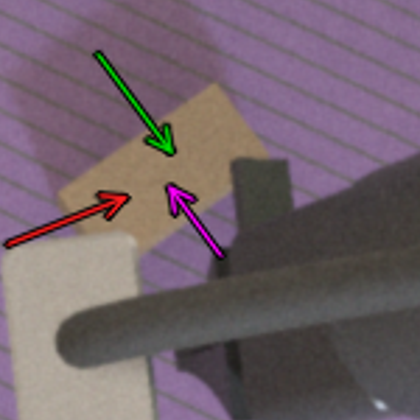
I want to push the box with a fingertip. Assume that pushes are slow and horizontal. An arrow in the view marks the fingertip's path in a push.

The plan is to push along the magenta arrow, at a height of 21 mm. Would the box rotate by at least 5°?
No

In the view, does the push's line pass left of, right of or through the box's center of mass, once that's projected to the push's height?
Through it

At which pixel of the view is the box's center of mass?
(161, 181)

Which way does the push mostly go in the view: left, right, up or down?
up
